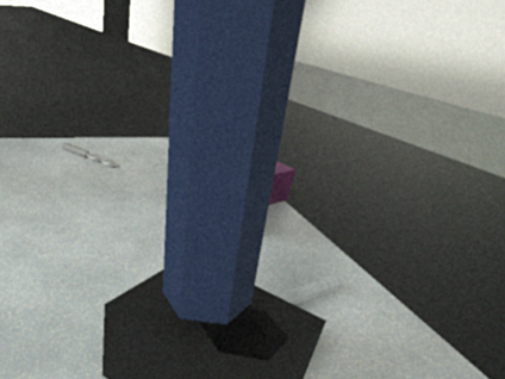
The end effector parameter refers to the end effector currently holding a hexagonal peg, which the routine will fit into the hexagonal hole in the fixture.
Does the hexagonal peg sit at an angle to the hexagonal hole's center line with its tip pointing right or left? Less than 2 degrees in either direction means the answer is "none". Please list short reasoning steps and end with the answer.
Tip at (206, 299)
50 mm back along its center line: (220, 164)
If it were straight, that would be at (232, 164)
The difference has a component of 11.0 px left
At about 3.41 px/mm, that's 11.0 / 3.41 = 3.2 mm
Its rear end leans asin(3.2 / 50) = 4° that way, so its tip points right
Answer: Right

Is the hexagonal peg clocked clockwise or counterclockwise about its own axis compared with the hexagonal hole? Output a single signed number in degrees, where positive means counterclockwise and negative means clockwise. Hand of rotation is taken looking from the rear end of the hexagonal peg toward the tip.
0
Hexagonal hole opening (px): (244, 328)
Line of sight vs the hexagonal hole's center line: 52 degrees
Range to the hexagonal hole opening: 17.0 cm
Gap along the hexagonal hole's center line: 9.7 mm
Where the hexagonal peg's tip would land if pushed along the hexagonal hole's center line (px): (202, 320)
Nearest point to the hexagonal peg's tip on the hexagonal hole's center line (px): (249, 307)
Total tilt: 4 degrees
